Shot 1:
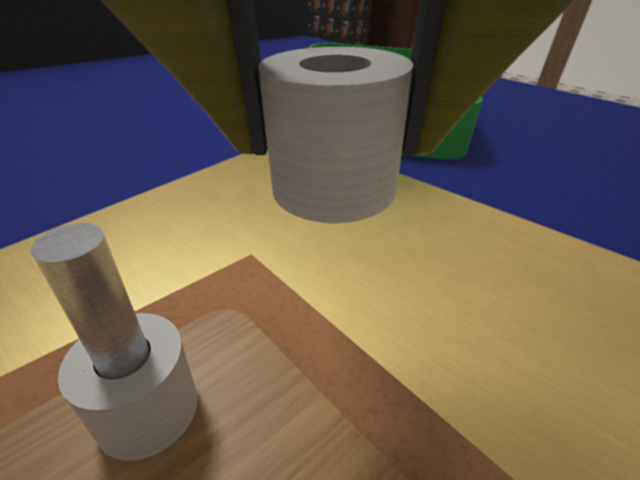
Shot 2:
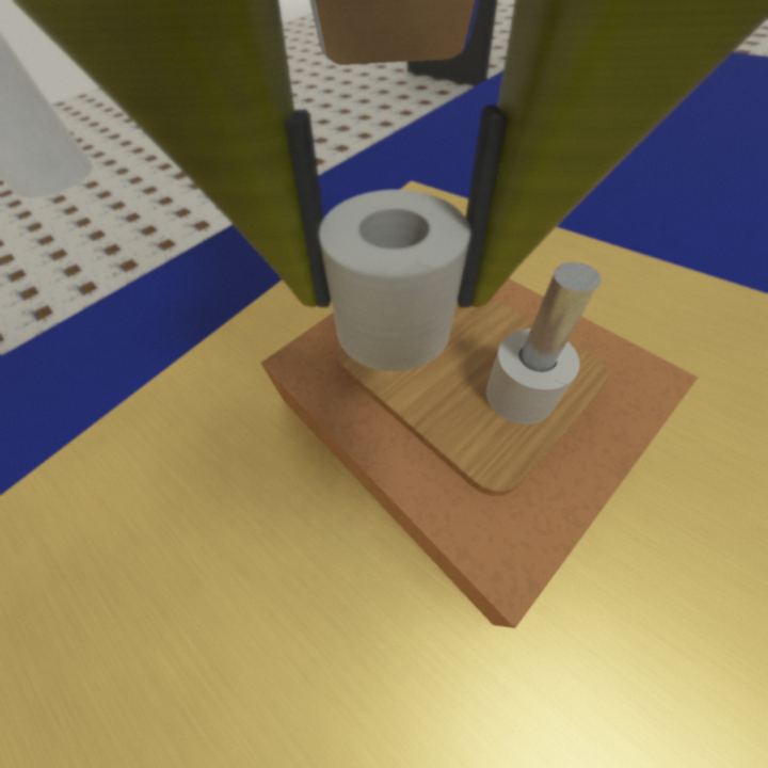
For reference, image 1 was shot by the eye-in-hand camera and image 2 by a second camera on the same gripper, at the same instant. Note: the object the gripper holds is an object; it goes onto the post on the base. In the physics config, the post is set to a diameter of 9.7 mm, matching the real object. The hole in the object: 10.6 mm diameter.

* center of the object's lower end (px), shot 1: (334, 188)
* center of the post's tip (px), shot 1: (68, 241)
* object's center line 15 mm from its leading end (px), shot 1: (334, 105)
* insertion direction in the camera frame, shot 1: [-0.04, 0.79, 0.61]
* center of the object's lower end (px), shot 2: (393, 327)
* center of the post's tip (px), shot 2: (577, 276)
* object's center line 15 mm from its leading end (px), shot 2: (393, 263)
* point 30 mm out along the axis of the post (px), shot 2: (656, 112)
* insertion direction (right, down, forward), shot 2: [0.08, 0.54, 0.84]
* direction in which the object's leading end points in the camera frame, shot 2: [0.03, 0.56, 0.83]
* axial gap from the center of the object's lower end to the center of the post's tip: 2.7 mm
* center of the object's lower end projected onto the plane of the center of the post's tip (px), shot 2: (393, 336)
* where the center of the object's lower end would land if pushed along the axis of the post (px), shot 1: (333, 201)

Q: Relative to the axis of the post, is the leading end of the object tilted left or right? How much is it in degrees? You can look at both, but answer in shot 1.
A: 3° right

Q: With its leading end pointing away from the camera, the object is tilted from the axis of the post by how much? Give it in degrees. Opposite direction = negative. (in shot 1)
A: 0

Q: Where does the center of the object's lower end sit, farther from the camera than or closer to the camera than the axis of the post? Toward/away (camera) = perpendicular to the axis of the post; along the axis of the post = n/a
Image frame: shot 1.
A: farther

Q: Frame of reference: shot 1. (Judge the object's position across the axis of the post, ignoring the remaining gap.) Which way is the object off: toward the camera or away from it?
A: Away from the camera, 1.2 mm.
